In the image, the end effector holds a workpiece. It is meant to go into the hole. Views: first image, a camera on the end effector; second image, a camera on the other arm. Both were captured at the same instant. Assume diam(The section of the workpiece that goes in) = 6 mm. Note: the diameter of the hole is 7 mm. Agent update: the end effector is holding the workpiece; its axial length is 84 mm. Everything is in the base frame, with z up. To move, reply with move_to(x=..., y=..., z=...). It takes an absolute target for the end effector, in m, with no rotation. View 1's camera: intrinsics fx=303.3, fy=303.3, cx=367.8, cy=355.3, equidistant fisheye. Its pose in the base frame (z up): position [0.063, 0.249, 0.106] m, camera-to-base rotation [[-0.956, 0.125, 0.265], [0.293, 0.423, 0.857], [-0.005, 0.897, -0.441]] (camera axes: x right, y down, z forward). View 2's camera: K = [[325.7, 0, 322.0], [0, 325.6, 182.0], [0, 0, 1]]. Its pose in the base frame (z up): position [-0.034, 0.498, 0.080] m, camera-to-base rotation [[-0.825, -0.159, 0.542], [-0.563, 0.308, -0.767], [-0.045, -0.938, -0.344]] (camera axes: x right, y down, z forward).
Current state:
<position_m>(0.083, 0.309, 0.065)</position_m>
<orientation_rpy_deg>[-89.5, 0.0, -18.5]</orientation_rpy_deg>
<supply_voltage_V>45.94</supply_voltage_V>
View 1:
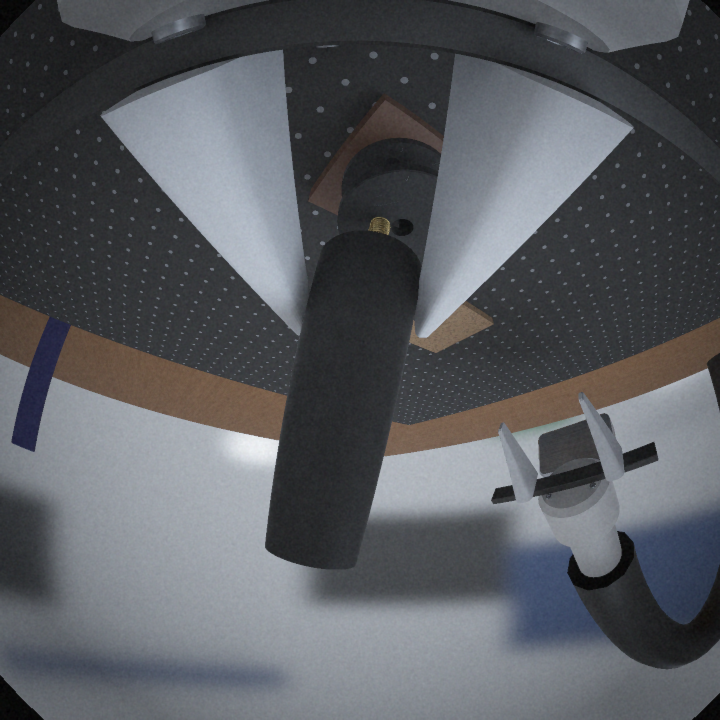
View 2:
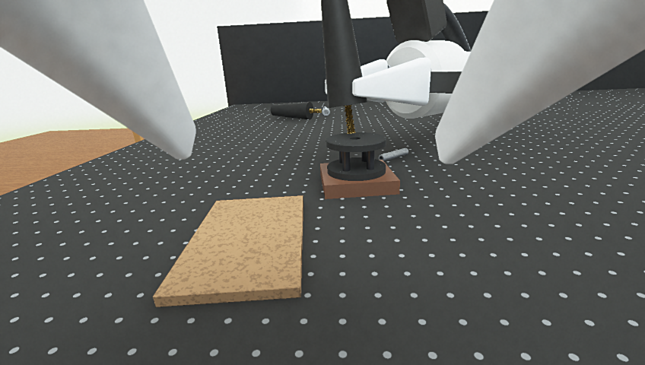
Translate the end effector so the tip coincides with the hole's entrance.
move_to(x=0.077, y=0.314, z=0.063)

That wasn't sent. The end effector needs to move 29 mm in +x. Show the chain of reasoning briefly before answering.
Now at (0.083, 0.309, 0.065)
Move by (0.029, 0.000, 0.000)
x: 0.083 + 0.029 = 0.112
y: 0.309 + 0.000 = 0.309
z: 0.065 + 0.000 = 0.065
Answer: move_to(x=0.112, y=0.309, z=0.065)

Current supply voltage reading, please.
45.94 V
